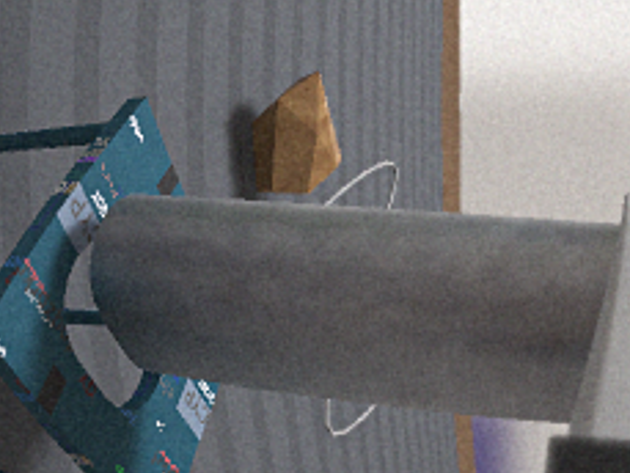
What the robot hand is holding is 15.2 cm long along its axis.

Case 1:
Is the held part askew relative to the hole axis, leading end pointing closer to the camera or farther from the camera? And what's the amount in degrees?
farther, 1°
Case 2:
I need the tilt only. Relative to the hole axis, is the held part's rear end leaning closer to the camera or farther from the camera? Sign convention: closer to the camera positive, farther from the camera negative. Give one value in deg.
1
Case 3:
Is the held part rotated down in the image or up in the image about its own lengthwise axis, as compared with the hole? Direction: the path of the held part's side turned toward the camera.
down
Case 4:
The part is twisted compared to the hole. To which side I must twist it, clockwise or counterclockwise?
Clockwise
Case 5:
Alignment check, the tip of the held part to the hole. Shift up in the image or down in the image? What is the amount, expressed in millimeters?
down, 9.1 mm
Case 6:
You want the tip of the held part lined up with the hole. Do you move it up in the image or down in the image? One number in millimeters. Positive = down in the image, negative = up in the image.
9.1
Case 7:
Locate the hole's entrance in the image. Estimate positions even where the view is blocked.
(119, 326)
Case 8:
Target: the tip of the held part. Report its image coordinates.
(144, 285)
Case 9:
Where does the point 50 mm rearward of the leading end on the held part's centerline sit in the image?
(351, 307)
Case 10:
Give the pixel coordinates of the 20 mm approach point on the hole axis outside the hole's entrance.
(189, 330)
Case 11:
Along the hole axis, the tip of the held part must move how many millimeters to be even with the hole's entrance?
9.9 mm
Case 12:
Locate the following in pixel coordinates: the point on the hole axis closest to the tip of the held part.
(152, 328)
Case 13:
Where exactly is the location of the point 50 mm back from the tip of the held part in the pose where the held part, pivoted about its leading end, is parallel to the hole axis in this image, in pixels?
(354, 287)
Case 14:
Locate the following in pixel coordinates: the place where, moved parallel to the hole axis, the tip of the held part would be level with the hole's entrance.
(111, 284)
